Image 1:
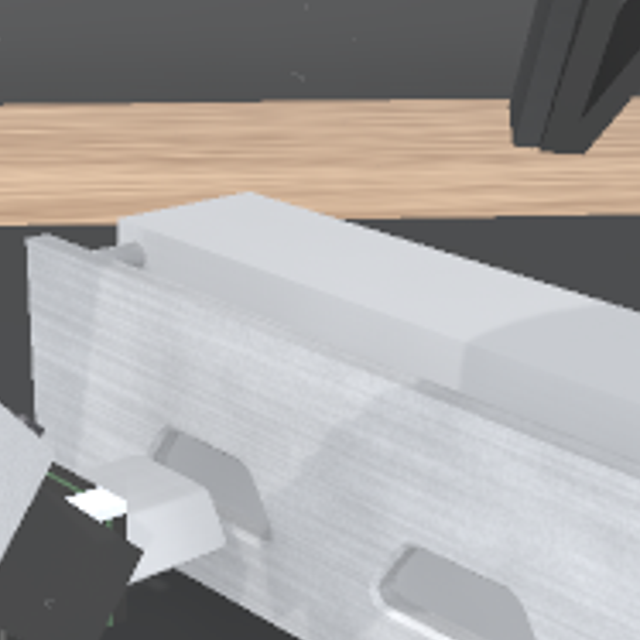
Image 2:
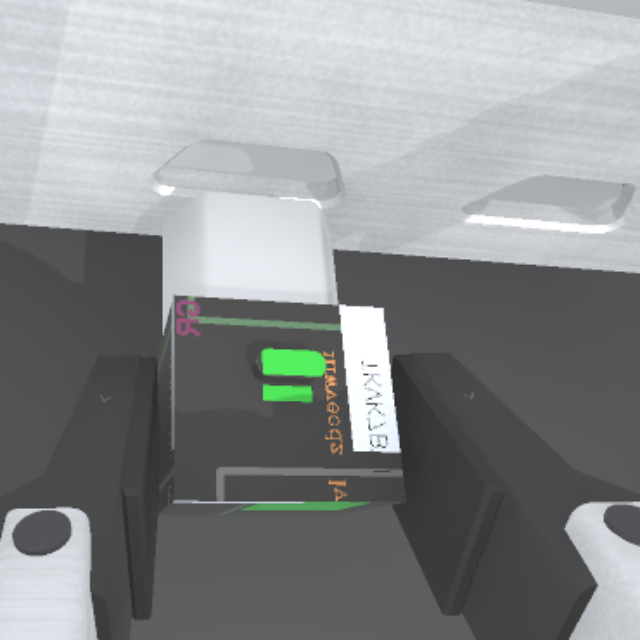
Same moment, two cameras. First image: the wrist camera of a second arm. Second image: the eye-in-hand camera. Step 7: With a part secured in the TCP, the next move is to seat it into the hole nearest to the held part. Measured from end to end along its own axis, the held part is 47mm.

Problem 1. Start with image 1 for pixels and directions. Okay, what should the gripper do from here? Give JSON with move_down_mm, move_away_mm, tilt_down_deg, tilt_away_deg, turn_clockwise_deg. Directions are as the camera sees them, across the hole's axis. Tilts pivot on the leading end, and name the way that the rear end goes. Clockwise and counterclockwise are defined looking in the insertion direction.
{"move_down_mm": -0.2, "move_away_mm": -0.4, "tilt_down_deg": 0, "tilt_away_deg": 0, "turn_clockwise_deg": 0}
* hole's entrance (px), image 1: (203, 481)
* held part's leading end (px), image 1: (172, 493)
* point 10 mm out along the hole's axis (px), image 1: (157, 497)
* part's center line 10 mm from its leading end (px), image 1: (124, 510)
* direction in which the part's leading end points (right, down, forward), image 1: [0.72, -0.29, 0.62]
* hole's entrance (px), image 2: (255, 175)
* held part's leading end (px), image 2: (254, 212)
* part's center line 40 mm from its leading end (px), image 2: (267, 460)
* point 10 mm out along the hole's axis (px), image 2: (257, 229)
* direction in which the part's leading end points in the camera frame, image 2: [-0.01, -0.96, 0.29]
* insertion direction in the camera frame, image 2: [-0.01, -0.96, 0.28]
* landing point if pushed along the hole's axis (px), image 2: (252, 177)
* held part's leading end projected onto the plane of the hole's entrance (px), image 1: (202, 482)
